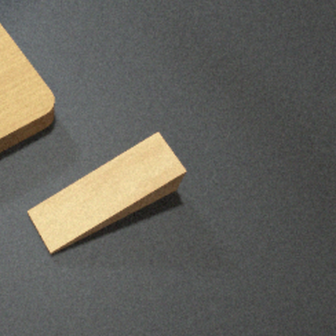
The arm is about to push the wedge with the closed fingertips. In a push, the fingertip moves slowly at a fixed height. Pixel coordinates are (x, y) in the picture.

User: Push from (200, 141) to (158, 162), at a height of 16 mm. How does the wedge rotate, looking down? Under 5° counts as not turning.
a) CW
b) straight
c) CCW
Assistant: b
